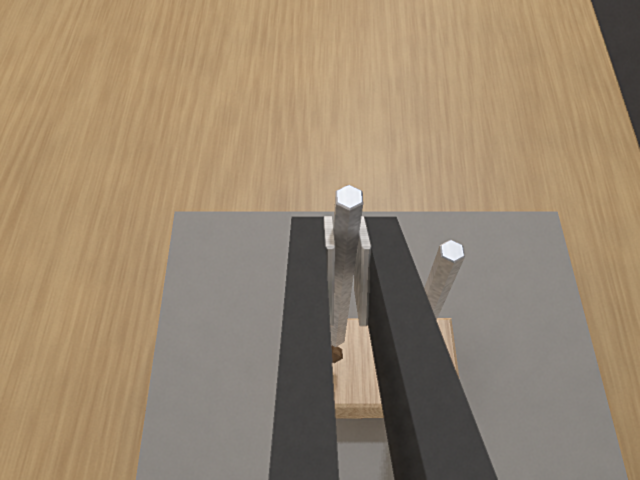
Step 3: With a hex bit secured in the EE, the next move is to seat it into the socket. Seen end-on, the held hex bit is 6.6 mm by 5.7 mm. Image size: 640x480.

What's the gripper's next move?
It's lined up and straight, so guide it straight in.

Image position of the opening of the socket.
[334, 353]

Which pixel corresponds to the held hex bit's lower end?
[335, 337]

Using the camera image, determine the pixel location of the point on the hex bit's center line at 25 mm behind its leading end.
[338, 305]

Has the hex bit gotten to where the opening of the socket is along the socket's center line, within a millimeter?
no

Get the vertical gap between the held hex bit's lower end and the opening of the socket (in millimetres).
14.8 mm

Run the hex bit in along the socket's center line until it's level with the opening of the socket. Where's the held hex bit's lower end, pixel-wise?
[333, 353]

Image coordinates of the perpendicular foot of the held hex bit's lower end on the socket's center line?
[335, 337]

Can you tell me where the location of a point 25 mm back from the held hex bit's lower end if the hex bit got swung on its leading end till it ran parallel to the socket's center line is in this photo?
[338, 305]
